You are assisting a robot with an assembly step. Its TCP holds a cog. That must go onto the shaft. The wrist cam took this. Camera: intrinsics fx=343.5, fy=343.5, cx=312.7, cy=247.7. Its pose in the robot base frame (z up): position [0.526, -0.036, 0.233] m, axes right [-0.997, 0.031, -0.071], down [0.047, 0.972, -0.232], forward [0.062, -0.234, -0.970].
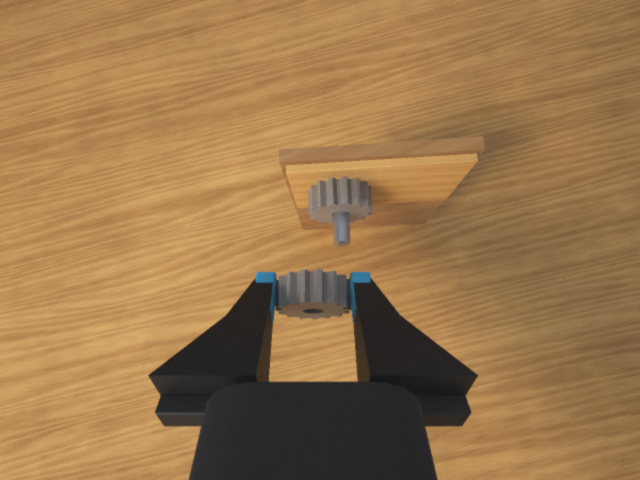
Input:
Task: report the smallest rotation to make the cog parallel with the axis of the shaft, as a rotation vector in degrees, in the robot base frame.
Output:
[-10, 0, 1]

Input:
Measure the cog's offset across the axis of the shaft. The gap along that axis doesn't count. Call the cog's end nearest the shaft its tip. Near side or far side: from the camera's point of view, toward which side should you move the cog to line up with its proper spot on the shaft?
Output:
Far side

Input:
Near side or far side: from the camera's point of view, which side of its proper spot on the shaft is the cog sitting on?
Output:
Near side

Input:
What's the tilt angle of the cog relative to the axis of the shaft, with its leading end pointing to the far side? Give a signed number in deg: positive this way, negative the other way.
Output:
+10

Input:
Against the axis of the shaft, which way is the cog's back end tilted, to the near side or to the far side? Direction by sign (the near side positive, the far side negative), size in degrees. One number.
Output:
+10

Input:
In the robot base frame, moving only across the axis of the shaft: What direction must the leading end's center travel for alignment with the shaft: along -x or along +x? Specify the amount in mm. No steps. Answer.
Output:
-x, 13.0 mm

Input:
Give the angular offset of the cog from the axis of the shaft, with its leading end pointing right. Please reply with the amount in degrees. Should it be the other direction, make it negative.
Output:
+1
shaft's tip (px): [342, 245]
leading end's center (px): [313, 281]
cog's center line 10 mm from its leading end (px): [313, 305]
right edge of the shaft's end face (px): [348, 245]
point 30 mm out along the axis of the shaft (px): [345, 310]
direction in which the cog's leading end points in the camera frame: [0.00, -0.92, 0.40]
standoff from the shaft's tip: 18.3 mm
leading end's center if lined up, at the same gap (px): [344, 284]
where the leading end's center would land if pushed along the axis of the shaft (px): [312, 238]
